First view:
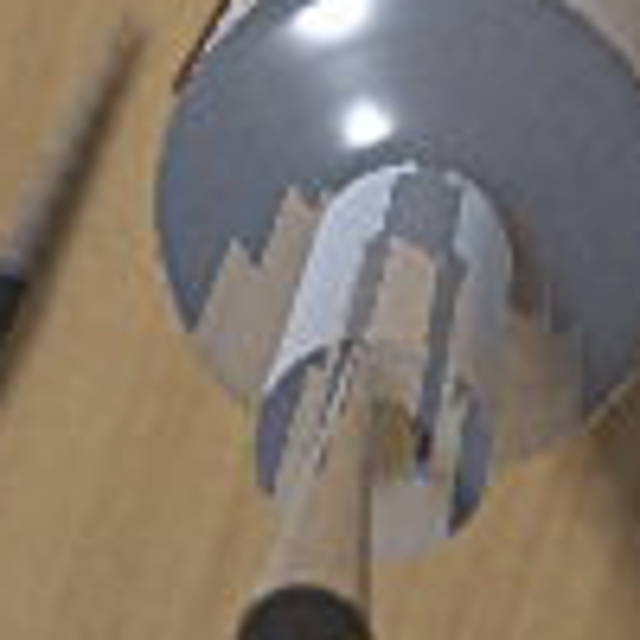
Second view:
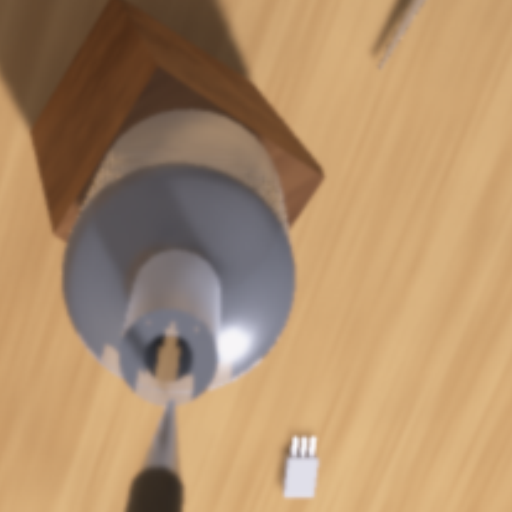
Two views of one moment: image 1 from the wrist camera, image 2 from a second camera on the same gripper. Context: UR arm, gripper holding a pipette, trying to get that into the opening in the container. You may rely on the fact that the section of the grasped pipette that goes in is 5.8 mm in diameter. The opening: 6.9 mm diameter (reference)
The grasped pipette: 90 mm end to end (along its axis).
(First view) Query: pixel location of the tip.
[361, 357]
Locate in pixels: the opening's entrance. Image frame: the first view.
[372, 452]
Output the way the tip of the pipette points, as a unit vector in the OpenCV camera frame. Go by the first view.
[-0.02, -0.51, 0.86]
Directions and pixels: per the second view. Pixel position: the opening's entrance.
[168, 358]
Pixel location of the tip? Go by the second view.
[171, 403]
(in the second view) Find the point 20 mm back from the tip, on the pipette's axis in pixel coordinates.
[164, 445]
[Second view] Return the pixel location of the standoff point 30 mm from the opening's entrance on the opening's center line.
[159, 425]
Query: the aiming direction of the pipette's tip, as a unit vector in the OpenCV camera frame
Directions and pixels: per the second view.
[0.02, -0.33, 0.94]
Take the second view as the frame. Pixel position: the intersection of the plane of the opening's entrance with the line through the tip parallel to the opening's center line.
[171, 400]
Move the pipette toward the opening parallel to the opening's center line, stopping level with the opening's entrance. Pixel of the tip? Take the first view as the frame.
[362, 351]
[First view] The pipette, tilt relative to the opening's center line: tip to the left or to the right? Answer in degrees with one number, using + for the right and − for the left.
-1.0
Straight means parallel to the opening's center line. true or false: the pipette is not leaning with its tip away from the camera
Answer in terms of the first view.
true
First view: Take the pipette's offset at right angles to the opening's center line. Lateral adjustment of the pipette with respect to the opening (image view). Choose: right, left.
Right
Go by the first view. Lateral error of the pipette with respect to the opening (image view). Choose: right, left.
Left
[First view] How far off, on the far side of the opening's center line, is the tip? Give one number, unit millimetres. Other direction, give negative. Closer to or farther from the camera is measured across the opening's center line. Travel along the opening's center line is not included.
-5.8
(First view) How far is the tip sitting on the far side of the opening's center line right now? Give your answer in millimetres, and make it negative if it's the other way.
-5.8
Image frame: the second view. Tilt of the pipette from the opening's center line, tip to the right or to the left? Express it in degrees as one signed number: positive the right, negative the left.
+0.8
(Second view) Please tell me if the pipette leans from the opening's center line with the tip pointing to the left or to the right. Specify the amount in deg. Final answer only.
0.8° right
